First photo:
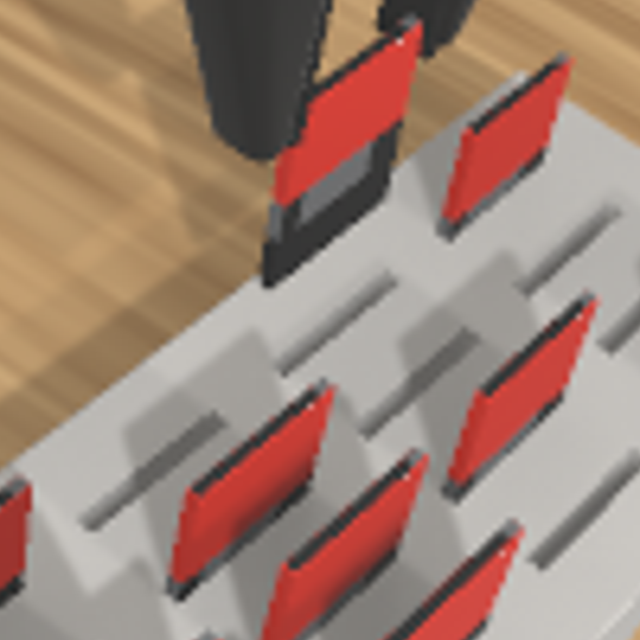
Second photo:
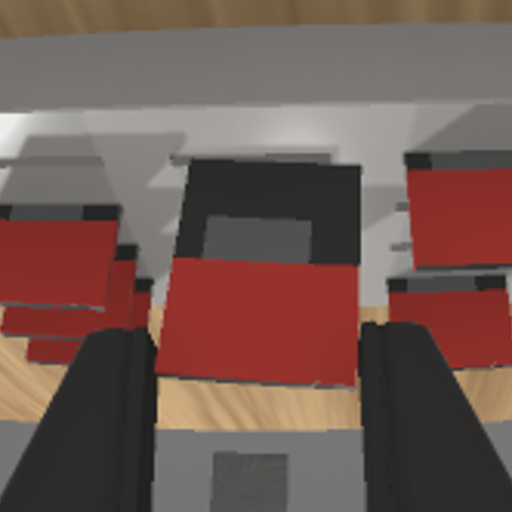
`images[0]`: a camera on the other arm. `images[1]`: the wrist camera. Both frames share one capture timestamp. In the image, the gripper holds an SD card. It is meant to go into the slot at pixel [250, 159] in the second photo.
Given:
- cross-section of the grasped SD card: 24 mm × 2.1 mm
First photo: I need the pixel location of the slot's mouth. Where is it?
x=336, y=322

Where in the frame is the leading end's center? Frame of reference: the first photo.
x=323, y=241

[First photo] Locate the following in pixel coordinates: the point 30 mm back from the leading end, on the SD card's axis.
x=355, y=74

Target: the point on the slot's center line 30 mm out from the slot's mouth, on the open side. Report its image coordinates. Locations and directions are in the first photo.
x=377, y=155

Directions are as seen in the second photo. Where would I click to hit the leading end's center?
x=275, y=165

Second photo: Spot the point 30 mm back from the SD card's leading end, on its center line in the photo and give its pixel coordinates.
x=256, y=367

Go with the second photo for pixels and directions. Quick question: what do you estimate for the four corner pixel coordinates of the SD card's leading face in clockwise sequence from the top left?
x=190, y=157, x=361, y=163, x=360, y=172, x=192, y=166

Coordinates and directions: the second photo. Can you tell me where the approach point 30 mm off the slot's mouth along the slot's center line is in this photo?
x=239, y=341

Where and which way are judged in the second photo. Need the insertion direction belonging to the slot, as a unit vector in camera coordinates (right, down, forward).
[0.04, -0.79, 0.61]

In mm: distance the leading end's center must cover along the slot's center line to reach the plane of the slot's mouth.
6.4 mm

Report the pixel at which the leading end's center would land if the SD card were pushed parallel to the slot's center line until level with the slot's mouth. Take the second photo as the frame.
x=276, y=129

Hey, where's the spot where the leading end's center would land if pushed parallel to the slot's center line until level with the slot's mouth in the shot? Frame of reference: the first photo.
x=315, y=274

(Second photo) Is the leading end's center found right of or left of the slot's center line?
Right

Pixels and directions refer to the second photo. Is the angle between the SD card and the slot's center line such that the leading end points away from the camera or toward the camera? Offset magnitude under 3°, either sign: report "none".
none

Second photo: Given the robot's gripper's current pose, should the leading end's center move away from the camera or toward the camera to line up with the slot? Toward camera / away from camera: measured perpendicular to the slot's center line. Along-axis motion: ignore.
Away
